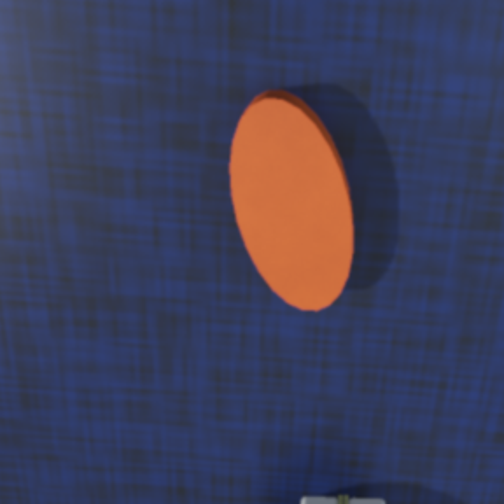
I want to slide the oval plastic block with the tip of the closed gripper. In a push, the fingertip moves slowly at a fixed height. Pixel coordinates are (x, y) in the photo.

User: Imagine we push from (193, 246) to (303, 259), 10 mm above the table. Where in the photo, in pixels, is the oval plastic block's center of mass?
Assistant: (294, 204)

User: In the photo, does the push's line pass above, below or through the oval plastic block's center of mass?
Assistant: Below it

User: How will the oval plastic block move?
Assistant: It slides, and turns counterclockwise by about 35° (seen from above).
